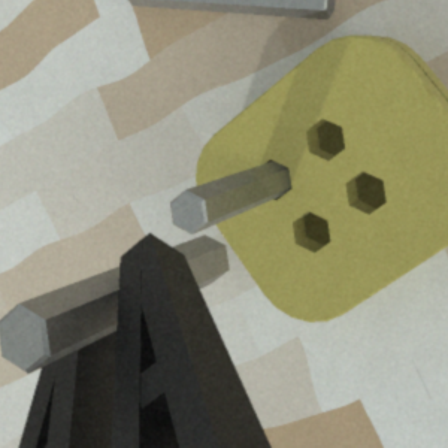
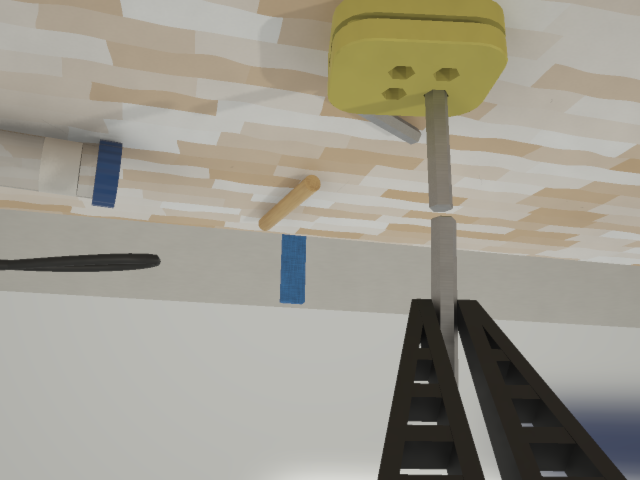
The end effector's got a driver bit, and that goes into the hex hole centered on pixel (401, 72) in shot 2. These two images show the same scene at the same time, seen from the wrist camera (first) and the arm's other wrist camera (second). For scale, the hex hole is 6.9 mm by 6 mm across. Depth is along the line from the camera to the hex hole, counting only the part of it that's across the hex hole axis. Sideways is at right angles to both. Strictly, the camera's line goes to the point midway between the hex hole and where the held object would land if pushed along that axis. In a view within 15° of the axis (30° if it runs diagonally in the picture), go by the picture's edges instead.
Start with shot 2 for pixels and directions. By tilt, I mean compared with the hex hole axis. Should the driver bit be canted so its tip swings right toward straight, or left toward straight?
Left
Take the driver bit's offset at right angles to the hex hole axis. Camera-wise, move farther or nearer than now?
Nearer
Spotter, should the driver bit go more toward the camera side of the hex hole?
Yes
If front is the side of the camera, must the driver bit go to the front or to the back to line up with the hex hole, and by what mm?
To the front, 5.6 mm.
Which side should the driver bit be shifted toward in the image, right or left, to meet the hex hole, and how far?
Left, 8.7 mm
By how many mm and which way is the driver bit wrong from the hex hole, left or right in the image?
8.7 mm right
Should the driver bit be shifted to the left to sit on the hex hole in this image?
Yes
